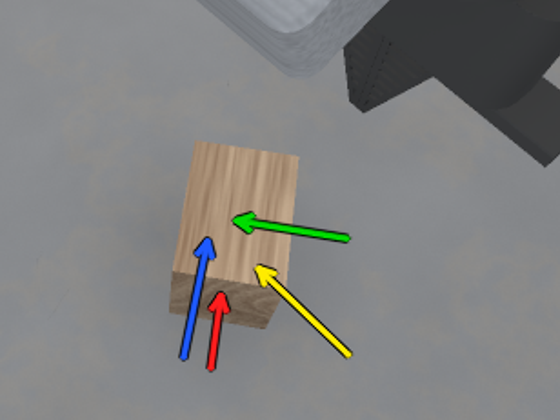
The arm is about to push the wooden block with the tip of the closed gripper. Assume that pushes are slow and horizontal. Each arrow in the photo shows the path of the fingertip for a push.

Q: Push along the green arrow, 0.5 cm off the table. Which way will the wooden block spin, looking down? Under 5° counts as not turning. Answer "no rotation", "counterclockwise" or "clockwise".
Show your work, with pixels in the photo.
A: The push goes from (346, 238) to (236, 220).
In the photo, it goes mostly left.
The center of mass is at (231, 237). Projected to the push's height, it's at (226, 254).
The push's line passes above the center of mass.
Pushing left, above the center of mass, turns it counterclockwise.
Answer: counterclockwise
